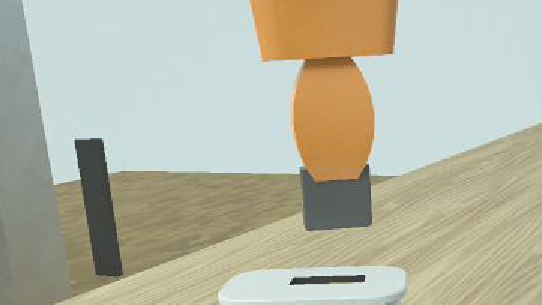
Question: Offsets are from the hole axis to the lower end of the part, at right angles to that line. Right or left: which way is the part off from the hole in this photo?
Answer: It's off to the right.
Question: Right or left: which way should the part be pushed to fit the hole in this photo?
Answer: It should be pushed to the left.
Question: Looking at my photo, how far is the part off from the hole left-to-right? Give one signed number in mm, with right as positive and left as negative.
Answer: +3 mm
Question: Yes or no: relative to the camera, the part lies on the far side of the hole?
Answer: Yes
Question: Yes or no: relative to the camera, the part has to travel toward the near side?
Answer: Yes
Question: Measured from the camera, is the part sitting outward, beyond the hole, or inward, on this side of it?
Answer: Outward
